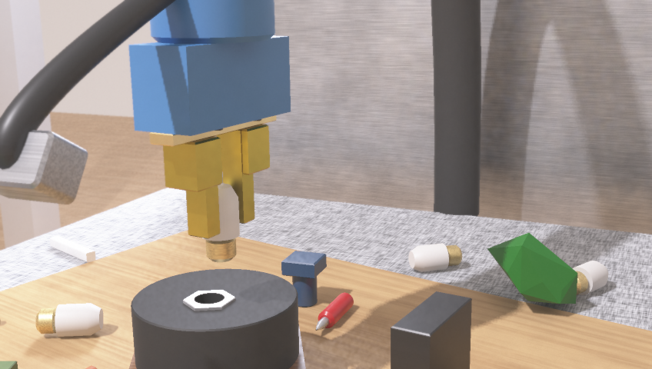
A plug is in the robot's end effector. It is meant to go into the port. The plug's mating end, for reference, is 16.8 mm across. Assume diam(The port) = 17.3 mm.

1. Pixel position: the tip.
x=221, y=259

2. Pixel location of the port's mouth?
x=209, y=298

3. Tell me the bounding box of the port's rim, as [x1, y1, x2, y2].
[194, 292, 224, 304]

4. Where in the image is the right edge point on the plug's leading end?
x=232, y=258

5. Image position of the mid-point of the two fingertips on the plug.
x=222, y=227

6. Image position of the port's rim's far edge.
x=209, y=292

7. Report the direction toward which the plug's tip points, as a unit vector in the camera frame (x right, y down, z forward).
[0.01, 0.97, 0.24]

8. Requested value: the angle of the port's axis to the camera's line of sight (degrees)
69°

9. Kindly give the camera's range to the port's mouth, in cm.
46.6 cm

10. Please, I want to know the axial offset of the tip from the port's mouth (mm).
24.0 mm

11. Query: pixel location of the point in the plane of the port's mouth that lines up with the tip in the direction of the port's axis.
x=223, y=299

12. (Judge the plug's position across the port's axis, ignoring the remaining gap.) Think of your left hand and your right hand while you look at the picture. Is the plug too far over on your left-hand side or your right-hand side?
It's too far over on the right-hand side.

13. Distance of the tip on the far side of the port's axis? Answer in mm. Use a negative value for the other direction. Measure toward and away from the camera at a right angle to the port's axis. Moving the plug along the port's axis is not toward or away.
-2.7

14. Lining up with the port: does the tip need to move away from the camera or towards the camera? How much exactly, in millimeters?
Away, 2.7 mm
